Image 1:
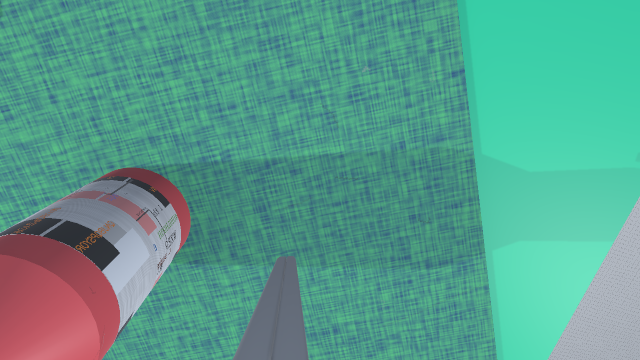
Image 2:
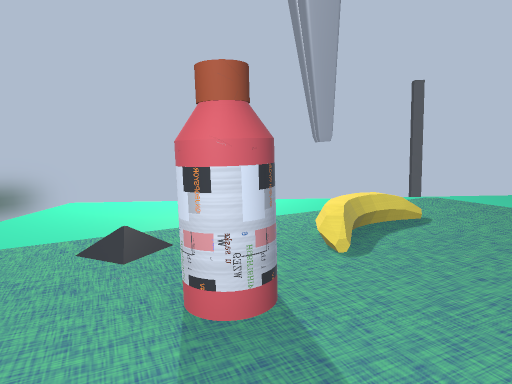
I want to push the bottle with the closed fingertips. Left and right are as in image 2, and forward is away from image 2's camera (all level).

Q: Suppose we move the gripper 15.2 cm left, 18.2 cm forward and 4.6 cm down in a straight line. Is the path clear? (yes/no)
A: no
